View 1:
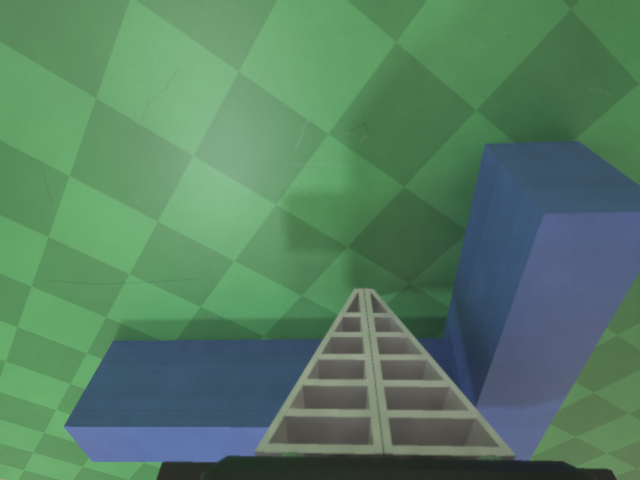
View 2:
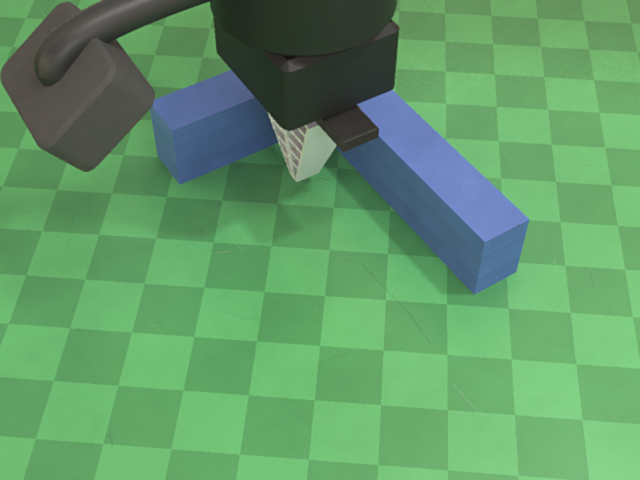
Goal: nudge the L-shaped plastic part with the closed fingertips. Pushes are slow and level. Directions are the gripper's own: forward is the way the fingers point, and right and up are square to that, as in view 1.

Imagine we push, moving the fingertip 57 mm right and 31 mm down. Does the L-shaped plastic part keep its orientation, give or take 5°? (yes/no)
no
